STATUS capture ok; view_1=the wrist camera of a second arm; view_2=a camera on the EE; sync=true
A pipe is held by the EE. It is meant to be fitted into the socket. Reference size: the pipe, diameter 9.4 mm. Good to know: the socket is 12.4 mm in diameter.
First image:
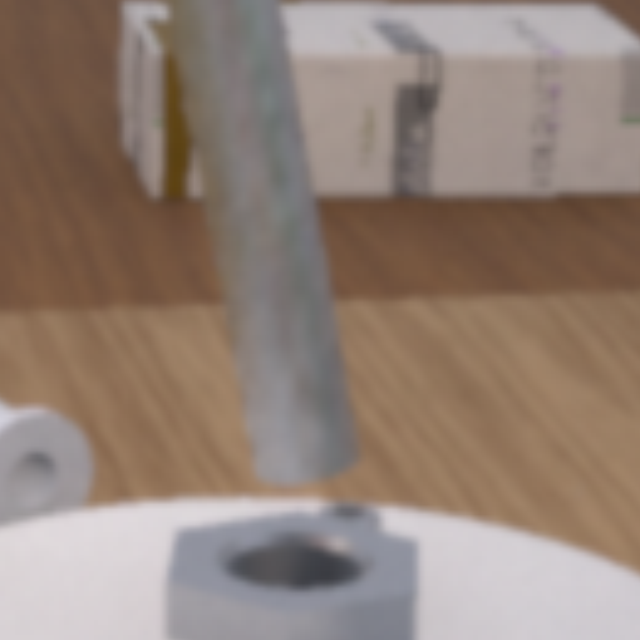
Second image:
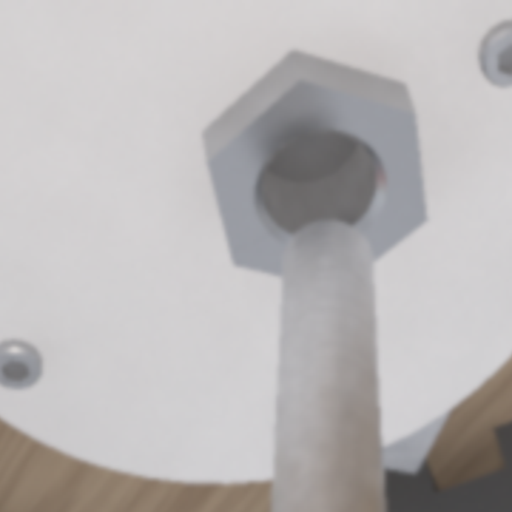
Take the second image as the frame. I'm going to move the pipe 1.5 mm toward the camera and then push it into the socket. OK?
No. Swing the pipe's rear end 6° right and 10° away from the camera, pivoting on its tip. Then make that move, and guide it straight in.

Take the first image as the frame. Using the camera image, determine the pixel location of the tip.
(308, 463)

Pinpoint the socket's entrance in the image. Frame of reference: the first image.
(294, 560)

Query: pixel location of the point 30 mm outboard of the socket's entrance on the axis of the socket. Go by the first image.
(305, 233)

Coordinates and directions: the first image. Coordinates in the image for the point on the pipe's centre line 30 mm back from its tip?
(247, 133)

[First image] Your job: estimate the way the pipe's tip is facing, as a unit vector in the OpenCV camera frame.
[0.15, 0.91, 0.39]

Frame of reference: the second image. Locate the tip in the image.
(328, 263)

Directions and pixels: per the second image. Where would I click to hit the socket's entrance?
(320, 192)

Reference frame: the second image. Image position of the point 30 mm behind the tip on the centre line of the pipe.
(328, 432)

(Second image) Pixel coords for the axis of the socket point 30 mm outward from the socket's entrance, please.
(366, 381)

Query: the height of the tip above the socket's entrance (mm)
9.7 mm

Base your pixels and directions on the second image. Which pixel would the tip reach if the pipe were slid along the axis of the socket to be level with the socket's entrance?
(315, 207)

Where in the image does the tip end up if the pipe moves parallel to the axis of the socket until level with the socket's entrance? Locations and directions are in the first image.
(304, 566)

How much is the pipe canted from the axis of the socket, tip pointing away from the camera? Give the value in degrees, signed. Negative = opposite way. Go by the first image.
1
